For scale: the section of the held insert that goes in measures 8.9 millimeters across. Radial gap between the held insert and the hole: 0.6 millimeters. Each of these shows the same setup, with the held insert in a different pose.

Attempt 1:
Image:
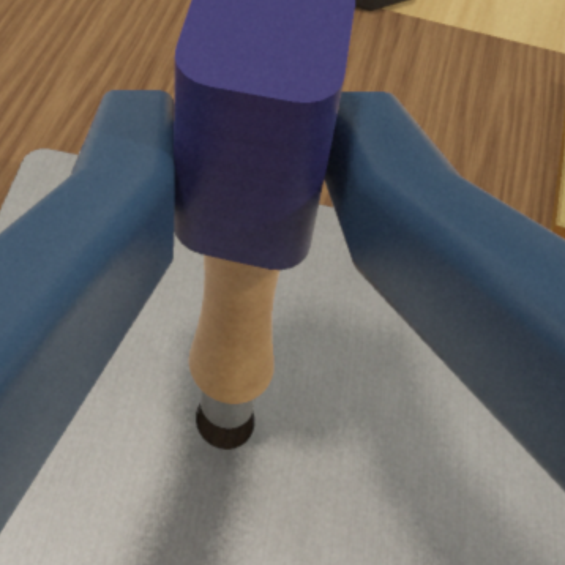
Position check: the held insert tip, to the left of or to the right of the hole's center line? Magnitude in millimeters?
0.0 mm
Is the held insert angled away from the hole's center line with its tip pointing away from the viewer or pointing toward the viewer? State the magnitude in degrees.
0°
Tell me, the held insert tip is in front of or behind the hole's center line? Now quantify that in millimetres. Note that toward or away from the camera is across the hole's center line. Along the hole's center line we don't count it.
0.0 mm
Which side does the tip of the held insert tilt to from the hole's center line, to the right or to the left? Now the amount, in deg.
0°

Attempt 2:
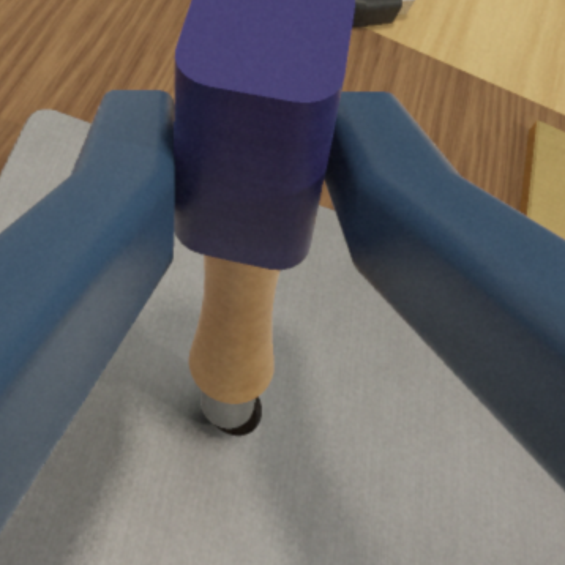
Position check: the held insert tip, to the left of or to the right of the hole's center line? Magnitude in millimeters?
2.1 mm left
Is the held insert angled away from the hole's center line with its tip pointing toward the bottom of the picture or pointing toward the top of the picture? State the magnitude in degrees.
0°
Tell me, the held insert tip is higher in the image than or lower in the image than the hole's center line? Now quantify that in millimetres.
0.9 mm lower
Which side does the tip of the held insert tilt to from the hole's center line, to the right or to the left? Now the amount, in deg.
14° right

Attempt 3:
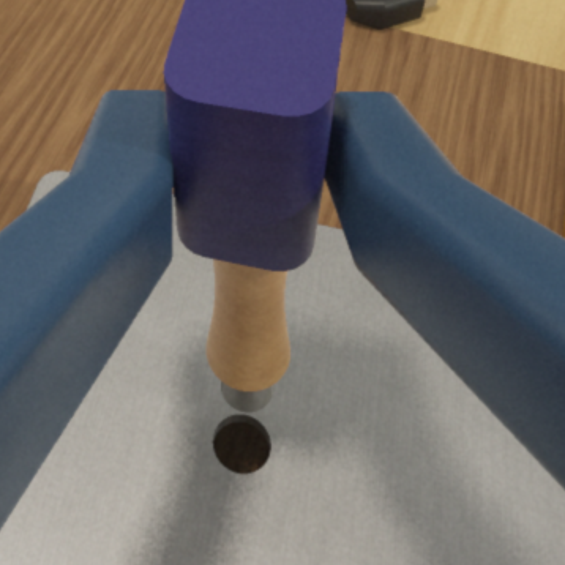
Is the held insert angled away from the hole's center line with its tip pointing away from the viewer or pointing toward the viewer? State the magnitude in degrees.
3° away
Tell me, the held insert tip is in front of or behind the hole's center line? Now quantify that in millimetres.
4.7 mm behind
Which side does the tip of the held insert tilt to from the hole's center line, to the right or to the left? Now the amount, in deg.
2° right

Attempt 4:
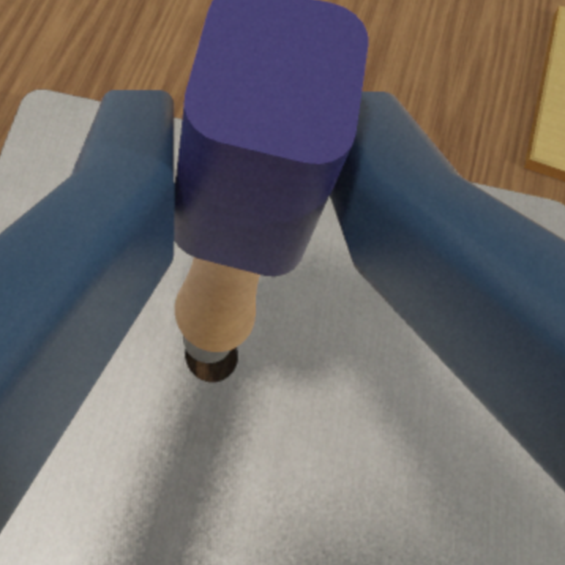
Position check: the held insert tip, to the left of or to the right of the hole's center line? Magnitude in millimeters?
1.1 mm left
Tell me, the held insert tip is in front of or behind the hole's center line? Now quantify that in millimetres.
1.1 mm in front
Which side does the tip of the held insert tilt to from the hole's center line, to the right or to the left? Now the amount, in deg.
2° left

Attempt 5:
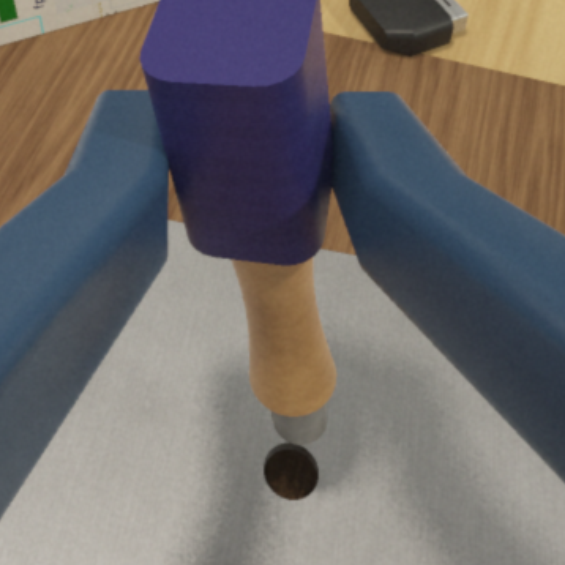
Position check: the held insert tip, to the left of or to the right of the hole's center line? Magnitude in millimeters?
0.4 mm right
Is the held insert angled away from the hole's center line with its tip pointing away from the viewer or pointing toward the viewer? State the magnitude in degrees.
1° toward
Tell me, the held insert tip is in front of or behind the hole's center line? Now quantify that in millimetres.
1.6 mm in front
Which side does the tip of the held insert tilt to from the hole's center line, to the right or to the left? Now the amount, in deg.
8° right
